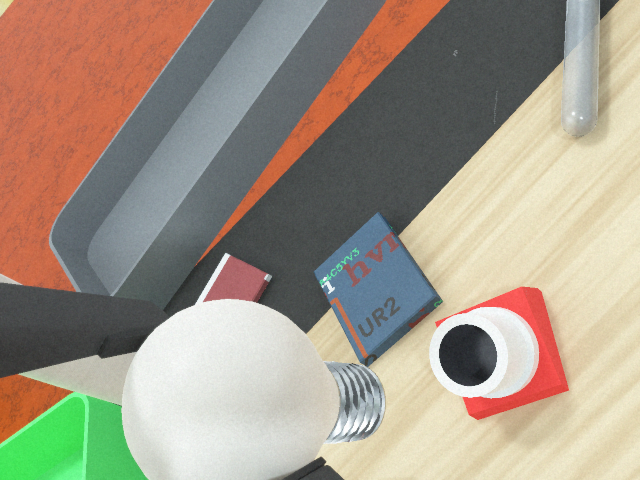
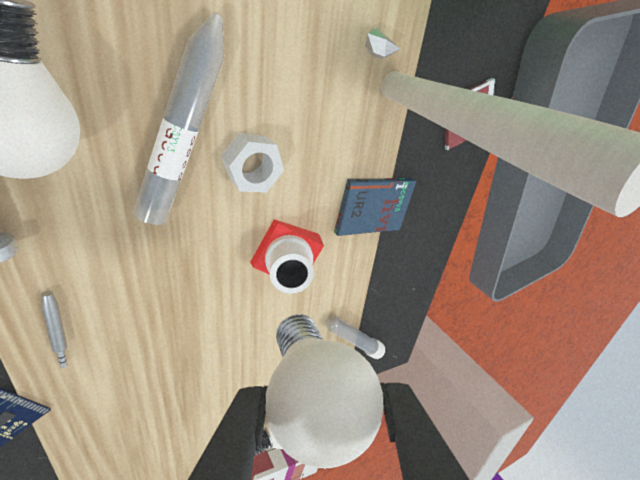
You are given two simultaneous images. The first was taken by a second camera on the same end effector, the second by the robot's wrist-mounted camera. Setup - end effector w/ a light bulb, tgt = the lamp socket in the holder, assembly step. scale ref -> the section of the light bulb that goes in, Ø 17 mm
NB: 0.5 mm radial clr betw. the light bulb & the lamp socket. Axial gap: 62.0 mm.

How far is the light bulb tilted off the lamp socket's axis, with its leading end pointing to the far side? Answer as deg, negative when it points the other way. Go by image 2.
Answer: -1

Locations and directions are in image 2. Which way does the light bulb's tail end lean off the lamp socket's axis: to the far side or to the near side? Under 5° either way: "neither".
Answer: neither

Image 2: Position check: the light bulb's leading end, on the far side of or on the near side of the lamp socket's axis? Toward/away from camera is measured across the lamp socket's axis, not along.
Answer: near side

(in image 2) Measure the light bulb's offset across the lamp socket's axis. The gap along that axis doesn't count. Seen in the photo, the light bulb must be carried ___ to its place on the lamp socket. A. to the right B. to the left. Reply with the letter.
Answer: A

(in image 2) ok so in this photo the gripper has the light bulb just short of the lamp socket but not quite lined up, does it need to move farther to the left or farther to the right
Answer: farther to the right

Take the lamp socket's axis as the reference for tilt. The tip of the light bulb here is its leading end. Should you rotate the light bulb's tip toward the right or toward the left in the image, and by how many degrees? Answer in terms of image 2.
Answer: Toward the right, 8°
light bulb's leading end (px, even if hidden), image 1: (356, 401)
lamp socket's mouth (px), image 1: (467, 355)
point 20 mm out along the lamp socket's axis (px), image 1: (439, 358)
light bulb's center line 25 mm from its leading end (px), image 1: (279, 402)
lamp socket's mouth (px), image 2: (292, 274)
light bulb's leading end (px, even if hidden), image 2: (295, 331)
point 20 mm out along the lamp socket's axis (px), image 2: (295, 292)
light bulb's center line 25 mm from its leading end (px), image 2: (312, 372)
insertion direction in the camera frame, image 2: [-0.15, -0.37, 0.91]
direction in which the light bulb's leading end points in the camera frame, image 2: [-0.29, -0.37, 0.88]
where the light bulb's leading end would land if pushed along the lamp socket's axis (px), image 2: (285, 264)
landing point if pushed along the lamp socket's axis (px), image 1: (464, 379)

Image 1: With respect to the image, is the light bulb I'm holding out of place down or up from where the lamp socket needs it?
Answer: down

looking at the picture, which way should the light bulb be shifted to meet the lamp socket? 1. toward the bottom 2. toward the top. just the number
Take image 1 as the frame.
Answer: 2
